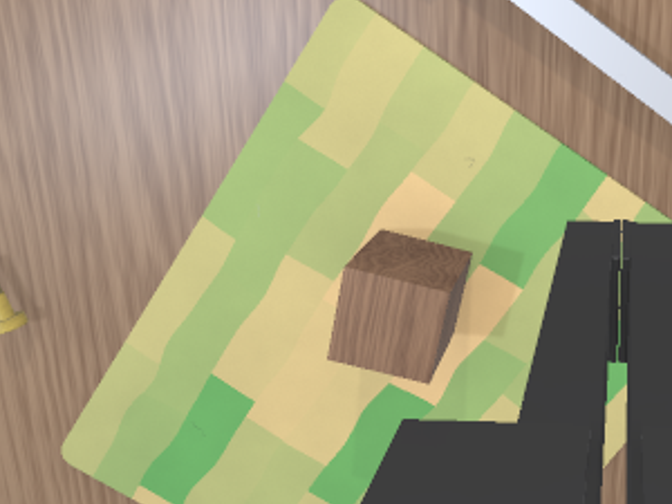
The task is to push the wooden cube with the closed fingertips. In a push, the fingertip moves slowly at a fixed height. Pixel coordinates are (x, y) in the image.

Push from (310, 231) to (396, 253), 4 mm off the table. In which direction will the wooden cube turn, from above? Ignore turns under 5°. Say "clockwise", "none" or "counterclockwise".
clockwise
